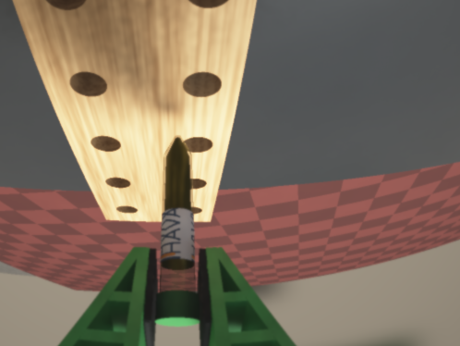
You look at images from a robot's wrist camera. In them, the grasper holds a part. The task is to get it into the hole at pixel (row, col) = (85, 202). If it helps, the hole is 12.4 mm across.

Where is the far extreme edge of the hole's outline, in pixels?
(202, 97)
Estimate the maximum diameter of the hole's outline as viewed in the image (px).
39
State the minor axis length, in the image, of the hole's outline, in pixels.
25
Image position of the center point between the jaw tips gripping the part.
(177, 268)
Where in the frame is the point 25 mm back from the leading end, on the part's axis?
(177, 202)
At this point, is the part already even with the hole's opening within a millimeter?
no
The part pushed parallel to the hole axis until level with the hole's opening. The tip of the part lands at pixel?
(177, 112)
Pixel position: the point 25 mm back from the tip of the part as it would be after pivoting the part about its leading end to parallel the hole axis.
(177, 208)
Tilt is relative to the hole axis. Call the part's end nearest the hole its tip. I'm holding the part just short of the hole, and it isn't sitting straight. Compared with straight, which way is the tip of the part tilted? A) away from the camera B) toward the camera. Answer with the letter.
A
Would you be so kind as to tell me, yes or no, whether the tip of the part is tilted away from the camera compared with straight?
Yes
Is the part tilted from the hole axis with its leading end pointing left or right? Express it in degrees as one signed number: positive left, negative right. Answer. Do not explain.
0
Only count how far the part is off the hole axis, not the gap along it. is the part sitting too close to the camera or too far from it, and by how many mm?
too far from the camera, 14.5 mm
